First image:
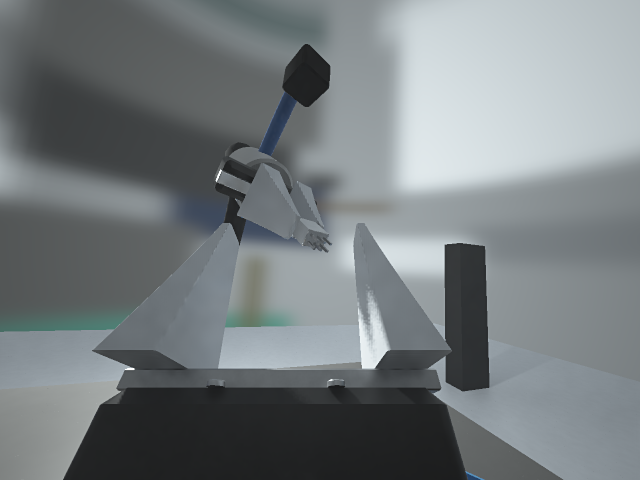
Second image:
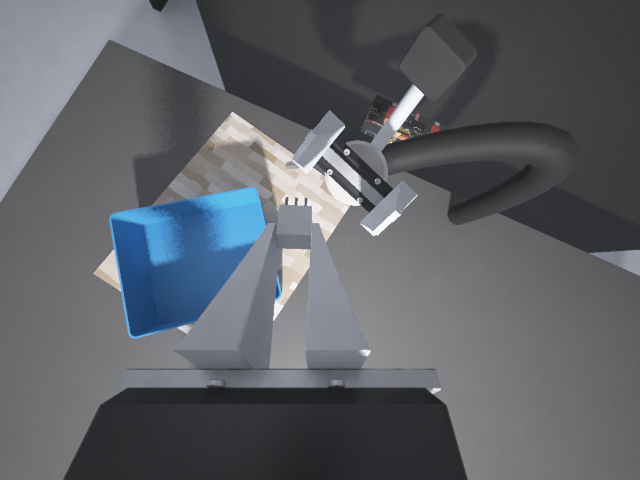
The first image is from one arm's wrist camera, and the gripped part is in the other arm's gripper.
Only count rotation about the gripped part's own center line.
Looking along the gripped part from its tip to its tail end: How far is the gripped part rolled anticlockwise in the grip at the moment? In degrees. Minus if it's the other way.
5
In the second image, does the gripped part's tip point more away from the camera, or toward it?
Away
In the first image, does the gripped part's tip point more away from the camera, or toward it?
Toward
